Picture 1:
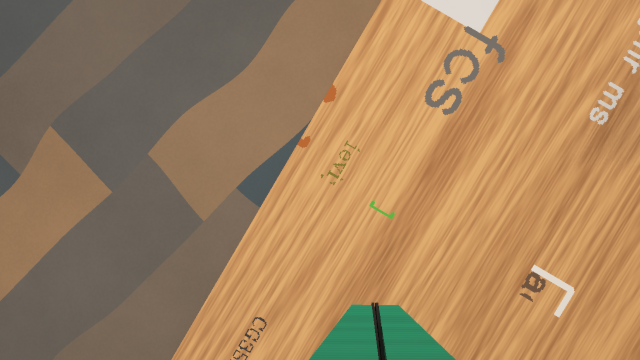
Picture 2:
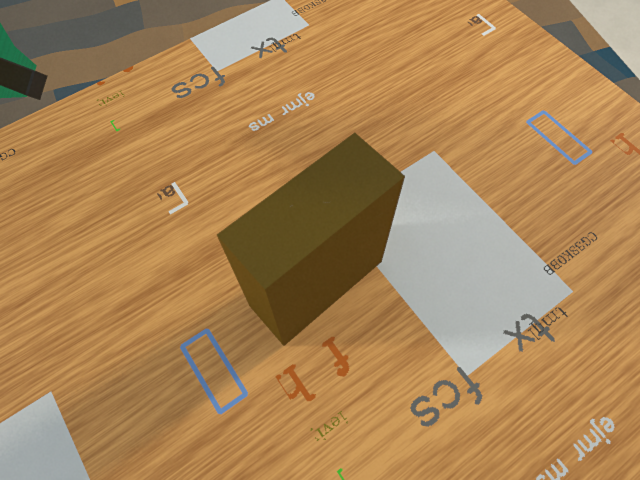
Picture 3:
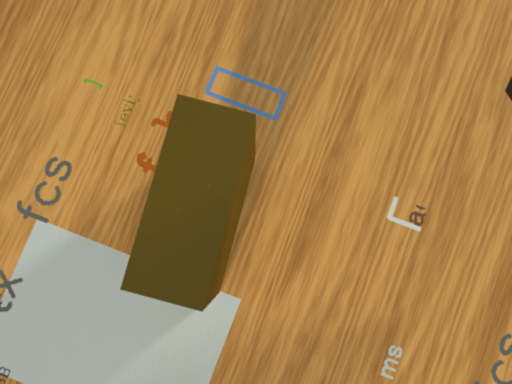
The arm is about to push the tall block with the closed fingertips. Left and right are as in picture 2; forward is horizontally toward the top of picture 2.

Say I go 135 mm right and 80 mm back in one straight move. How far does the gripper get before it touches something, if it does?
About 110 mm
